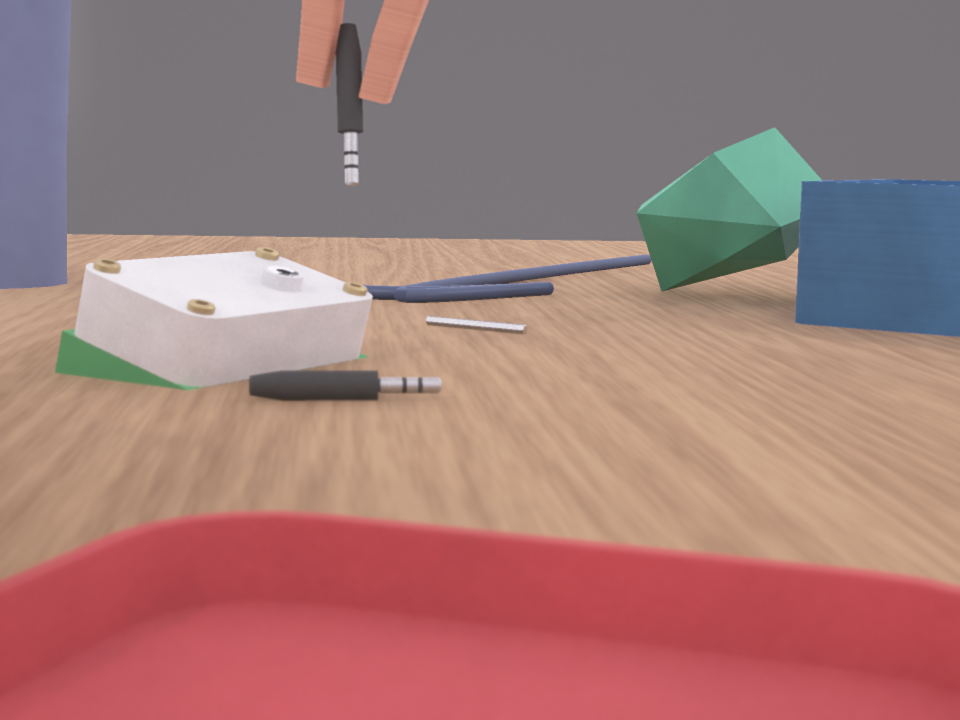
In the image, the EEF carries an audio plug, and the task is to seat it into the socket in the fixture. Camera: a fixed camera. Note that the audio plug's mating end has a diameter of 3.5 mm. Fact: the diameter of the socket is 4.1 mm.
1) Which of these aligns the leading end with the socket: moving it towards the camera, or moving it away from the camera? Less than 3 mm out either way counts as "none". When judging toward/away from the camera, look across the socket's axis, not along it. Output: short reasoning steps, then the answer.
Leading end at (351, 185), socket at (283, 271)
Gap along the axis ≈ 23.1 mm
Pushed straight in, it lands at (333, 270)
Its miss has a component of 11.9 px away from the camera
Scale that way ≈ 0.9 px/mm
Offset = 11.9 / 0.9 = 13.2 mm
Final answer: Towards
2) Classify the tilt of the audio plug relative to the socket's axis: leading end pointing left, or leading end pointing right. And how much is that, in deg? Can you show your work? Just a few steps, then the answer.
Leading end at (351, 185)
30 mm back along its center line: (348, 70)
If it were straight, that would be at (376, 71)
The difference has a component of 26.9 px left
At about 3.91 px/mm, that's 26.9 / 3.91 = 6.9 mm
Its back end leans asin(6.9 / 30) = 13° that way, so its leading end points right
Final answer: Right, 13°
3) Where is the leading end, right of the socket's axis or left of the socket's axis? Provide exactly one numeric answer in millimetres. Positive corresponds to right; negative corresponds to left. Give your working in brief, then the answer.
Leading end at (351, 185), socket at (283, 271)
Gap along the axis ≈ 23.1 mm
Pushed straight in, it lands at (333, 270)
Its miss has a component of 48.2 px right
Scale that way ≈ 3.89 px/mm
Offset = 48.2 / 3.89 = 12.4 mm
Final answer: 12.4
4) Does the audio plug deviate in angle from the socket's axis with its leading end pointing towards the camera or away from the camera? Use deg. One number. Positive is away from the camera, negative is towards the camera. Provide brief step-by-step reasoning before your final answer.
If it were straight, the audio plug would be seen about 80° from end-on
It's seen about 99° from end-on
Its back end leans 99 - 80 = 19° away from the camera, so its leading end points towards the camera
Final answer: -19
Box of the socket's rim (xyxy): [275, 268, 291, 273]
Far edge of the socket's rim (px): (284, 269)
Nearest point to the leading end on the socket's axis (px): (302, 183)
